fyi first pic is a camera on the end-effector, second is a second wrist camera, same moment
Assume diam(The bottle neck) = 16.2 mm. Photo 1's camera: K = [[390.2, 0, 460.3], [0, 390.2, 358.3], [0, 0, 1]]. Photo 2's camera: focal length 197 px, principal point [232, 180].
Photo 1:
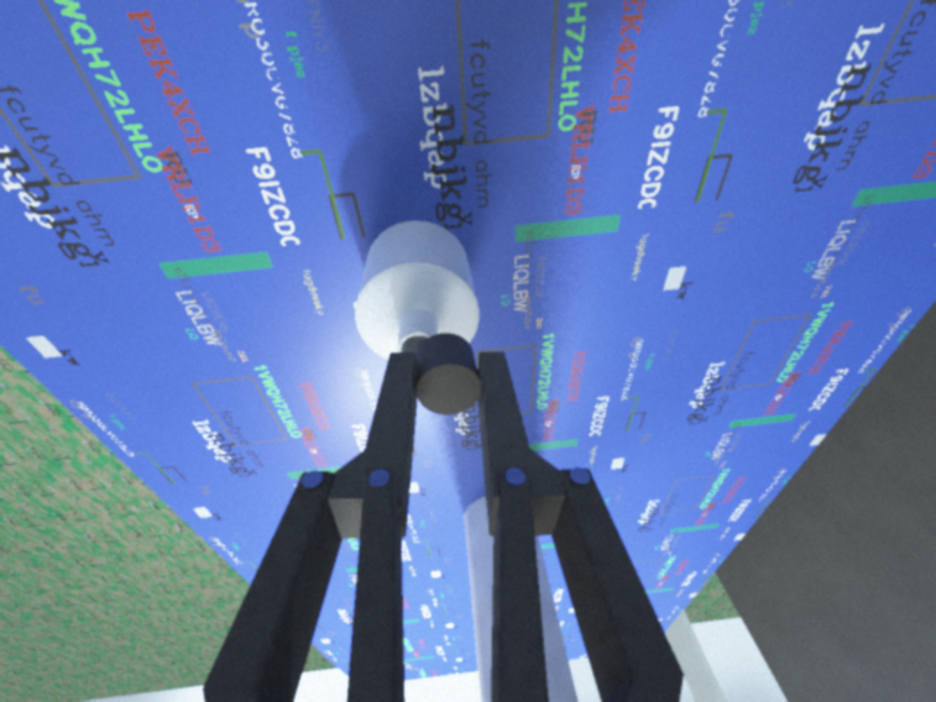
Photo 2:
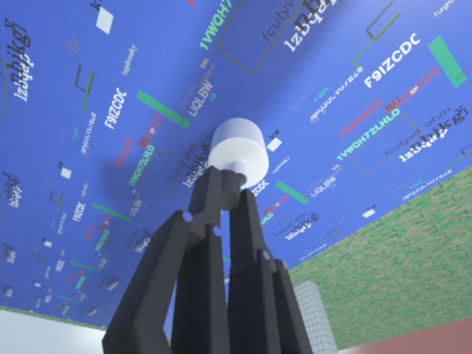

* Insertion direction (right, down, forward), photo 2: [0.02, -0.60, 0.80]
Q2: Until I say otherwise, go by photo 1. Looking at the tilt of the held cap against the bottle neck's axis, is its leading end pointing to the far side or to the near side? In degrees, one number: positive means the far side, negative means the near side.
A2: 5
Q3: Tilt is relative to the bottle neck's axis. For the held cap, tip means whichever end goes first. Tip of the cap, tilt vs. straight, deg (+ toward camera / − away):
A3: -5°
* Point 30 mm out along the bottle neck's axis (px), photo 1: [418, 405]
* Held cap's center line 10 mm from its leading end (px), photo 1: [446, 373]
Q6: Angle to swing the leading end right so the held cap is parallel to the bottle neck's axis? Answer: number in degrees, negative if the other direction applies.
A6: 1
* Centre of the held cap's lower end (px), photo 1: [445, 357]
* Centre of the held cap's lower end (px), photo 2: [226, 180]
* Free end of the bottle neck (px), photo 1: [418, 349]
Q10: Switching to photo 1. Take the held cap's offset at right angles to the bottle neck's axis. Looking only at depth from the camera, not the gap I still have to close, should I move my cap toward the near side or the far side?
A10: Toward the far side.
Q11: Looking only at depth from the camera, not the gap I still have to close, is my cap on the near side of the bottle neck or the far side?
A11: It's on the near side.
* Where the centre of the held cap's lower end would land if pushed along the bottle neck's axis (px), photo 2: [227, 174]
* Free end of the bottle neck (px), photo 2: [238, 179]
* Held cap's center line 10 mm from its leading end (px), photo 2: [225, 189]
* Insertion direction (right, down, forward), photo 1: [-0.09, -0.63, 0.77]
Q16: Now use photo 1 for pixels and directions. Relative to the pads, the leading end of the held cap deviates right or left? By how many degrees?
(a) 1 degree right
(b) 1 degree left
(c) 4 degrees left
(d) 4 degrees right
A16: c
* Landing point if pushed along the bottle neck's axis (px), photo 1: [443, 344]
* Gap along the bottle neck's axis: 7.8 mm
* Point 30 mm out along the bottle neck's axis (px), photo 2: [238, 207]
